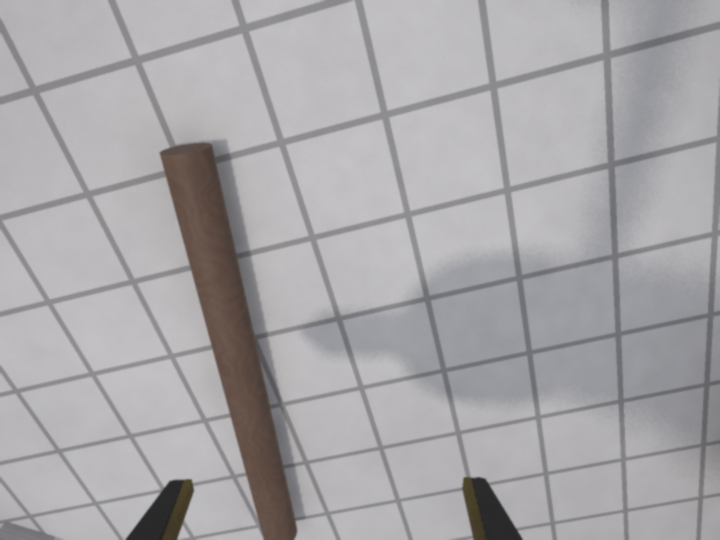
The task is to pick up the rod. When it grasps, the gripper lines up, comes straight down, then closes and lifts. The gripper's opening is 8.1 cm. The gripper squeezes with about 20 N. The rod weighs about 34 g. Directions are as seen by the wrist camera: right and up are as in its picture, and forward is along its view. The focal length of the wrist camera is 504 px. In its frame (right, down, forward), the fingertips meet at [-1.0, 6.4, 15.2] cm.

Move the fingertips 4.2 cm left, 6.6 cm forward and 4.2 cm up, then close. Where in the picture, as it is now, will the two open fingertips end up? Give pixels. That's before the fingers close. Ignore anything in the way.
[148, 321] and [335, 320]

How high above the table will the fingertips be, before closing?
0.8 cm

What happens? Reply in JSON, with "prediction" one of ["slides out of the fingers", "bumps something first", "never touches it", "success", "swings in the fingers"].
{"prediction": "success"}
